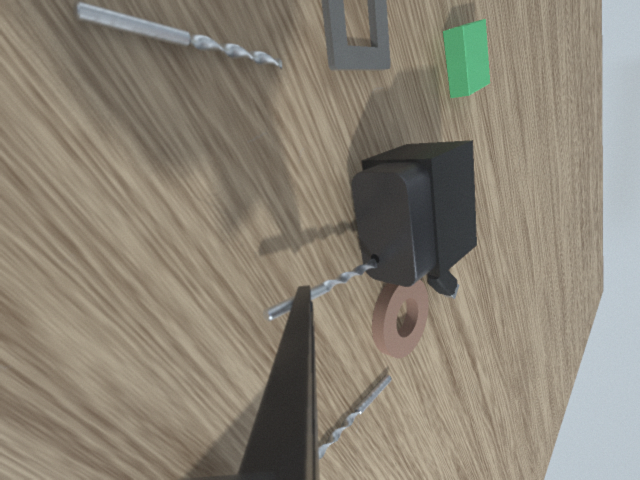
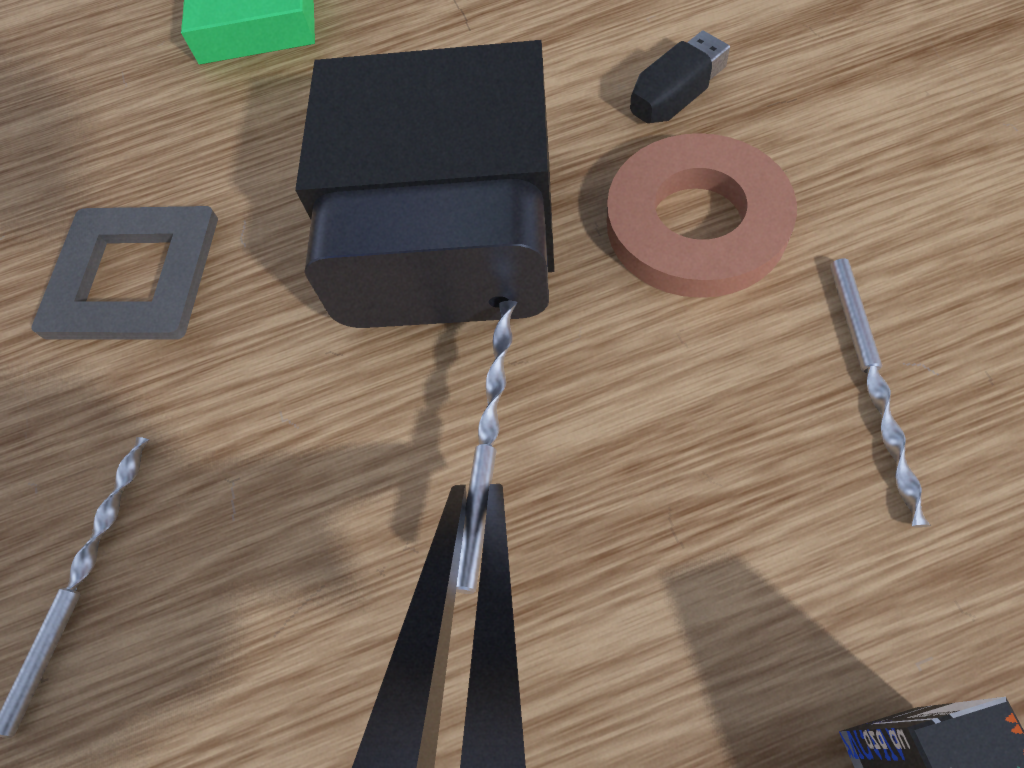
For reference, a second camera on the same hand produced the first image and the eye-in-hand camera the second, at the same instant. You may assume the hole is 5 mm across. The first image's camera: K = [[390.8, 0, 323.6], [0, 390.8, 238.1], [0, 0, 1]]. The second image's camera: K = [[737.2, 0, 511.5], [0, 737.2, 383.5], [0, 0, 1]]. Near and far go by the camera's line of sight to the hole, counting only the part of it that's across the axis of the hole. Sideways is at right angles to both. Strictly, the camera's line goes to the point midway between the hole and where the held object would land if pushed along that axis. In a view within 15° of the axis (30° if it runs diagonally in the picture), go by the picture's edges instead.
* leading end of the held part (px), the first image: (374, 263)
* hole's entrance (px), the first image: (375, 258)
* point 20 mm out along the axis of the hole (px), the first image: (348, 276)
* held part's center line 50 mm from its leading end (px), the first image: (302, 298)
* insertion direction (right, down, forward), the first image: [0.67, -0.35, 0.65]
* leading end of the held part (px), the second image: (508, 303)
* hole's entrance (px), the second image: (499, 302)
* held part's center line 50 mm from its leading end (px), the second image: (477, 501)
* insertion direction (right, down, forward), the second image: [-0.02, -0.90, 0.44]
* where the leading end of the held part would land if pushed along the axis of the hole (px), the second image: (508, 301)
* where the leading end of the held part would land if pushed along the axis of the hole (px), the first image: (375, 262)

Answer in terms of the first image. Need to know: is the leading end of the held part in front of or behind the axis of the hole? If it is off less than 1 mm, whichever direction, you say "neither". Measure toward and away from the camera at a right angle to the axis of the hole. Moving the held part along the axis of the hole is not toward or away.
behind

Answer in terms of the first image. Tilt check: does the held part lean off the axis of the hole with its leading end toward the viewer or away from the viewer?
away

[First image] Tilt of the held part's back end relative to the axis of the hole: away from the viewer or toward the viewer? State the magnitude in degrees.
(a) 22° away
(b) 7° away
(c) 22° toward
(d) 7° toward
d

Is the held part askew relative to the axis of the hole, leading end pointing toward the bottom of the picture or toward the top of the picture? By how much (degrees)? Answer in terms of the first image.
down, 5°

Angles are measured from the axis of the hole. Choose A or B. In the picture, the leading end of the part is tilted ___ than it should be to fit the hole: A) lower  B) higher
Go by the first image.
A

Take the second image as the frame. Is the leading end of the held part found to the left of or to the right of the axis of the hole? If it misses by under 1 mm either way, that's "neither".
right

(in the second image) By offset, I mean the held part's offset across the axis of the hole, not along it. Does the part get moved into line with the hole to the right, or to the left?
left
